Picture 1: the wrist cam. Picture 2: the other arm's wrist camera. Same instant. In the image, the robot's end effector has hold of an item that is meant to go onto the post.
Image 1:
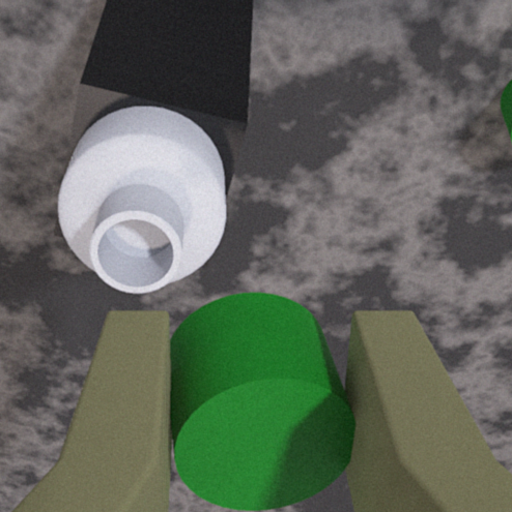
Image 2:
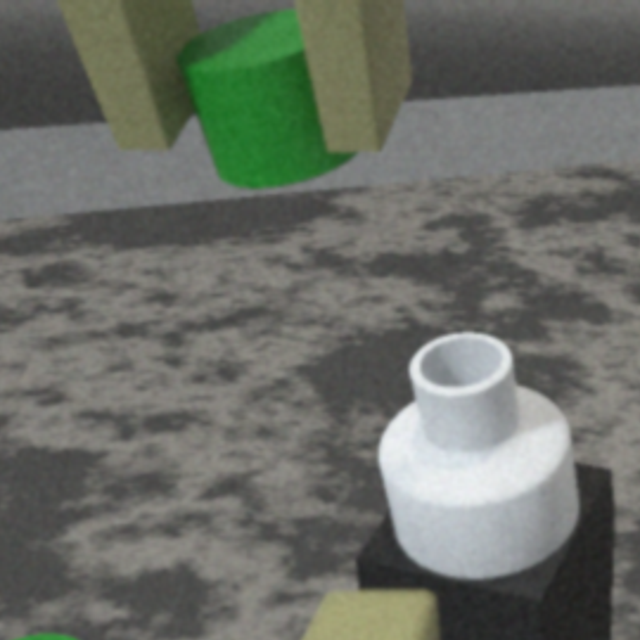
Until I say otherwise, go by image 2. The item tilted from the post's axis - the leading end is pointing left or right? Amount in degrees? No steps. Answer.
4 deg right
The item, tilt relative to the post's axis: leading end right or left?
Right
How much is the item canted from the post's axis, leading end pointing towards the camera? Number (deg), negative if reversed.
7
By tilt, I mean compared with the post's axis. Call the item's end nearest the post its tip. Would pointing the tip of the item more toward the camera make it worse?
Yes
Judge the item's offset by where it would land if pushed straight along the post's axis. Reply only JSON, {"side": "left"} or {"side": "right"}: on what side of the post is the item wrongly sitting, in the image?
{"side": "left"}
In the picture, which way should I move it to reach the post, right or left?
right
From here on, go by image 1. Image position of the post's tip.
(135,254)
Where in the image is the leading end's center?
(245,357)
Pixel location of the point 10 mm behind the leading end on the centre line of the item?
(256,405)
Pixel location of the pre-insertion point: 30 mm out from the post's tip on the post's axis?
(122,341)
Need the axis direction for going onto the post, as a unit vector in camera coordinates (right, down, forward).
[0.00, -0.51, 0.86]
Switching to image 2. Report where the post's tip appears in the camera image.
(460,362)
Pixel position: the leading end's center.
(292,155)
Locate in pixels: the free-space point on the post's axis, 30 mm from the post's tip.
(434,211)
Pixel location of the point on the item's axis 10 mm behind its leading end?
(271,91)
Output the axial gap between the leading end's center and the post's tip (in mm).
43
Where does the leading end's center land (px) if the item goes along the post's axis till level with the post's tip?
(347,380)
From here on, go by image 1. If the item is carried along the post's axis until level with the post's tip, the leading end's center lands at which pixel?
(235,226)
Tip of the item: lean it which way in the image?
Right
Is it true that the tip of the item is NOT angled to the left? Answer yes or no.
no
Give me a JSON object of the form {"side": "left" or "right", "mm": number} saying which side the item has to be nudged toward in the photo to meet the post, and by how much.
{"side": "left", "mm": 19}
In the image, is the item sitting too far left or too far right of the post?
Right
